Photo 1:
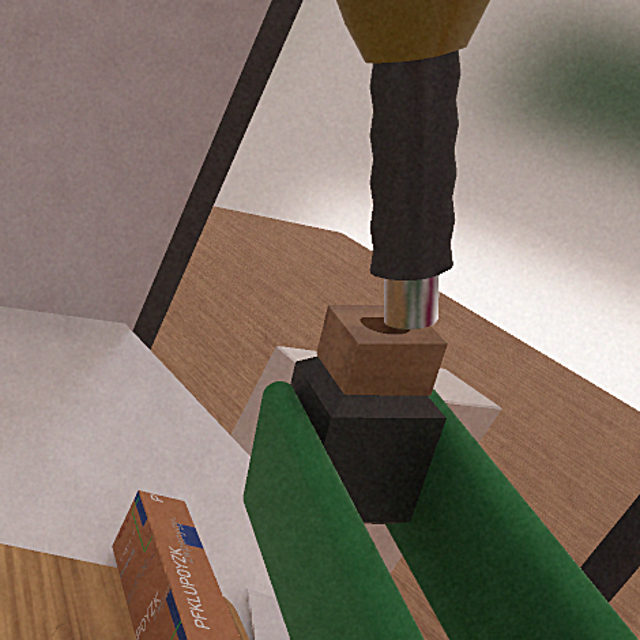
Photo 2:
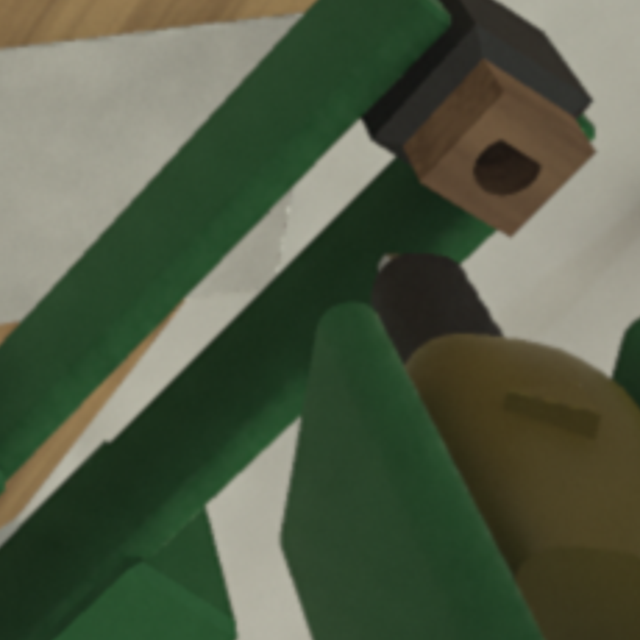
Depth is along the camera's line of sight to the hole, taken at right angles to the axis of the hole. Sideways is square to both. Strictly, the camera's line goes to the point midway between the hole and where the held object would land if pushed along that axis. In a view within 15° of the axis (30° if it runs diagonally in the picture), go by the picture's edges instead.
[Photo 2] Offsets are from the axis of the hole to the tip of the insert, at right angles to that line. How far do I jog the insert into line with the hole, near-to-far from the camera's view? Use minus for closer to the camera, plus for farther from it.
-1.7 mm
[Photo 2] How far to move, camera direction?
1.7 mm toward the camera.
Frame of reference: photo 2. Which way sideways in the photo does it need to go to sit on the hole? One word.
right
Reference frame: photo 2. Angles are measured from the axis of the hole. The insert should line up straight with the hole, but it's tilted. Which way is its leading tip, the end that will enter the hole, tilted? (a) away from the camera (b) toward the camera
a
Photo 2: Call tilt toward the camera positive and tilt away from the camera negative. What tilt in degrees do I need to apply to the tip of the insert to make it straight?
+13°
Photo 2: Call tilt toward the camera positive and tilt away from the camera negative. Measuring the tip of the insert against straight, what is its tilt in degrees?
-13°
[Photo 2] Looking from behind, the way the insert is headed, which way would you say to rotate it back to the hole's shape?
Clockwise.
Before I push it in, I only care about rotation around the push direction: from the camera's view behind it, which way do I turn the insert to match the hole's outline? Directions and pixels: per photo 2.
Clockwise
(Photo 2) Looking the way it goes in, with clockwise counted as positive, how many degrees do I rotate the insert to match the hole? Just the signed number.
+31
